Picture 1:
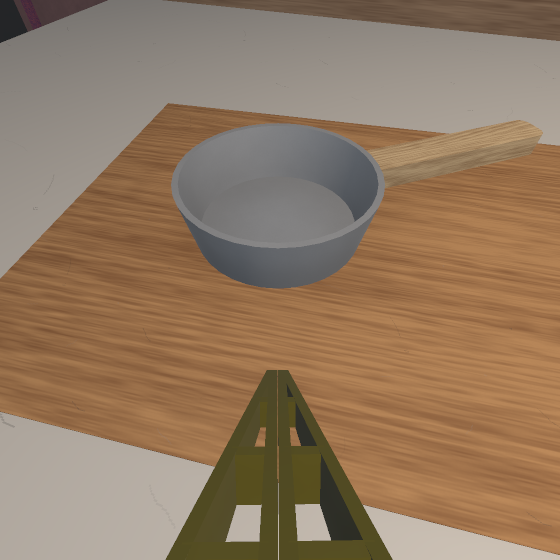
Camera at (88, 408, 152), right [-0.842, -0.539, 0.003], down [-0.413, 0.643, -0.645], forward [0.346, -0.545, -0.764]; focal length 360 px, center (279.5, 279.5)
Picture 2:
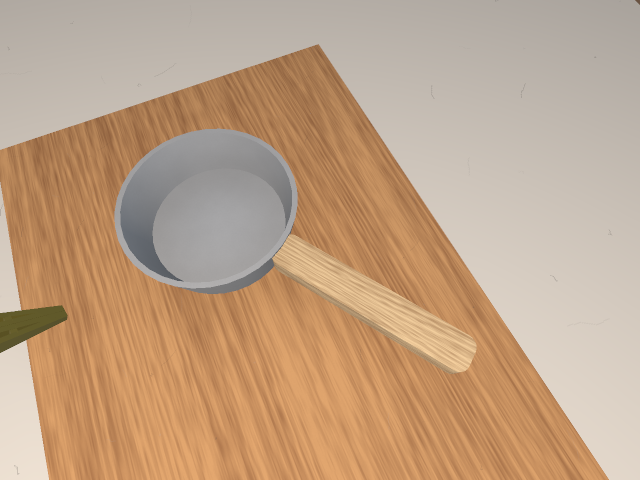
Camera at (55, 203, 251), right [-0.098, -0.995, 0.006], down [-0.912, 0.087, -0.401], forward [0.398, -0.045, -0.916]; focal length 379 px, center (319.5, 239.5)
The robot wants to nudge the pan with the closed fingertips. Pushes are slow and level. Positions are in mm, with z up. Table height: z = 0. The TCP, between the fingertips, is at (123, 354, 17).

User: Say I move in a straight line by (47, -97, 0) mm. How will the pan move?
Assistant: It slides along with almost no turn.

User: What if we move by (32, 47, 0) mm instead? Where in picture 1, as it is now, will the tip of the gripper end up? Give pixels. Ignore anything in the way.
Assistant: (133, 433)

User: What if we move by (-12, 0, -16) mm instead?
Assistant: (301, 406)

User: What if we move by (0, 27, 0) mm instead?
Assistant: (237, 433)
